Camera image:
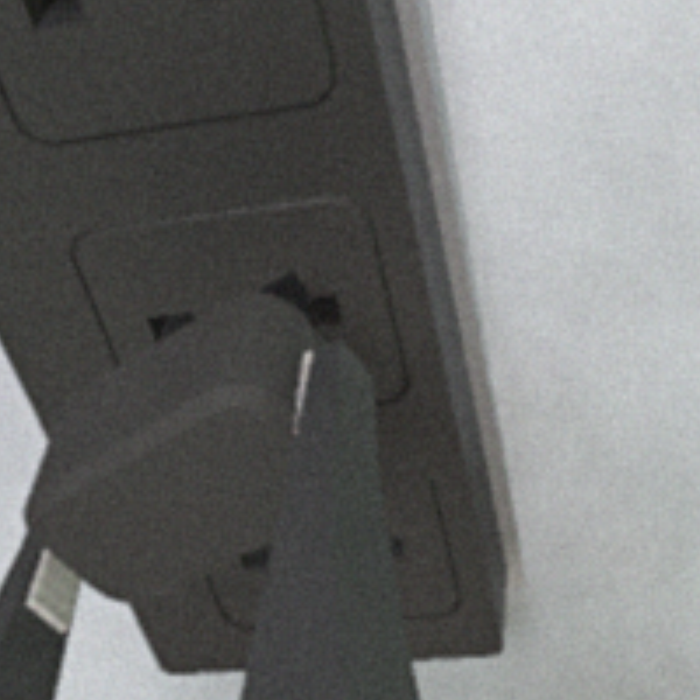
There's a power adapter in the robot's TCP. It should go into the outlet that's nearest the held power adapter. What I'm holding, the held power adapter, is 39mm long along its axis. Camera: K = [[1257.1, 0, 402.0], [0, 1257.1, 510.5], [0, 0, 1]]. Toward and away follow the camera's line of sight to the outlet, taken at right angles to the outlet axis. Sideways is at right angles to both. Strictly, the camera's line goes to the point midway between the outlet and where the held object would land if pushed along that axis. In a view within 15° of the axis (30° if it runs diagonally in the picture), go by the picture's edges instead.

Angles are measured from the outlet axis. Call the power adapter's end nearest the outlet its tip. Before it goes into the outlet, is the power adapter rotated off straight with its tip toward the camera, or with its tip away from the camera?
It's rotated with its tip away from the camera.

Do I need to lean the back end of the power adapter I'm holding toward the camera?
No.

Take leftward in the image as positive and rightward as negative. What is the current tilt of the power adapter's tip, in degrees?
4°

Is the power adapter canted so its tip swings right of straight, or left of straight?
Left

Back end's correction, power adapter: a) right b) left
b

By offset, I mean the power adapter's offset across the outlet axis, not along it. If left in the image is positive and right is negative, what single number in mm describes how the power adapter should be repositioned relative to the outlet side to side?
-2.8 mm

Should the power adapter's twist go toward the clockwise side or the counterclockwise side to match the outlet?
clockwise

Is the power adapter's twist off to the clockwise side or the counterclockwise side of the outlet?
counterclockwise

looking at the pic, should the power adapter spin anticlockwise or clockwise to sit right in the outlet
clockwise

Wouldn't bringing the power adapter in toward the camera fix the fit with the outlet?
No

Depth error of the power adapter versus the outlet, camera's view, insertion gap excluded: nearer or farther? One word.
nearer
